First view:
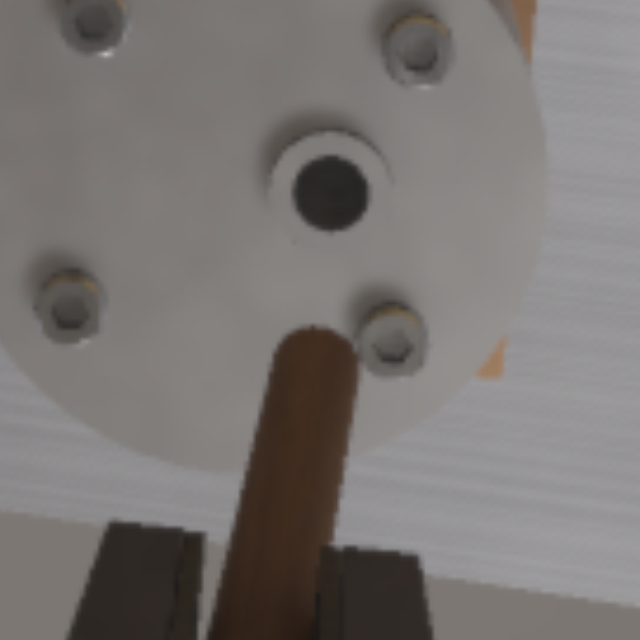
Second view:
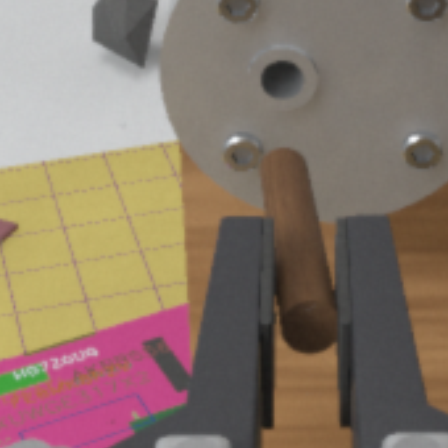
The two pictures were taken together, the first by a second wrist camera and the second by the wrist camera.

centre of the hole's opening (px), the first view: [330, 193]
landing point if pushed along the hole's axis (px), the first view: [323, 219]
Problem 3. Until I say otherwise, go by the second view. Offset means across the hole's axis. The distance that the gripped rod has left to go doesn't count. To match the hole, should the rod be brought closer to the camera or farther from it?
Farther
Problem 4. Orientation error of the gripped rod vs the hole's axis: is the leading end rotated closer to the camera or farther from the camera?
farther
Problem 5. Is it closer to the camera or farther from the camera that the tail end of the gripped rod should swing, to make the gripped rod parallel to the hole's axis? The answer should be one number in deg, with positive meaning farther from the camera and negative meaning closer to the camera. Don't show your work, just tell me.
+8
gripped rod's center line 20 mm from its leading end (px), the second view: [294, 231]
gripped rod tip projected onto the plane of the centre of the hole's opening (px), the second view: [285, 66]
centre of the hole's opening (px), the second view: [282, 80]
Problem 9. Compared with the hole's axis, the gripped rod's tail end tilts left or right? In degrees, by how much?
4° right
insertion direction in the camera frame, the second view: [-0.01, -0.46, 0.89]
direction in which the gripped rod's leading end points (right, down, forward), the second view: [-0.09, -0.33, 0.94]
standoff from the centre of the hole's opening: 32.0 mm
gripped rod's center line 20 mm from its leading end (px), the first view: [284, 524]
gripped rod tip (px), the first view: [316, 366]
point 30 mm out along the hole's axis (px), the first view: [325, 326]
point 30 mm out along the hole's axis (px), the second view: [280, 177]
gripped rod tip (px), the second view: [283, 169]
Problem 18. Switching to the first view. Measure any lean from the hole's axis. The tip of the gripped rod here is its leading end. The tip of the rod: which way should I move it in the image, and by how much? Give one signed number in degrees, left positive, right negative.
5°
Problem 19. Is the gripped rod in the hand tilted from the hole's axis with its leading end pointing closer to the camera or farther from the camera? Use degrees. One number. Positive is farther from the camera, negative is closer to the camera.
-7
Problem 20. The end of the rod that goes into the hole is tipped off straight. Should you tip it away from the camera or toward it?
away
